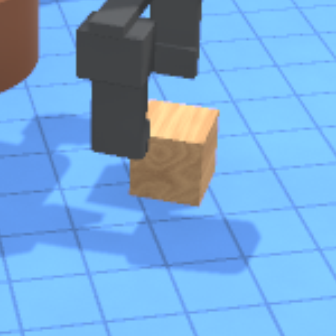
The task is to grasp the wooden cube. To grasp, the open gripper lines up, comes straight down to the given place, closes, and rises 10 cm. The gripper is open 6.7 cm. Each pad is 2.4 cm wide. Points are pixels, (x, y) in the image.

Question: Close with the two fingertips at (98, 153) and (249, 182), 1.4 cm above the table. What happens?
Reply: It's held firmly, and lifts cleanly.
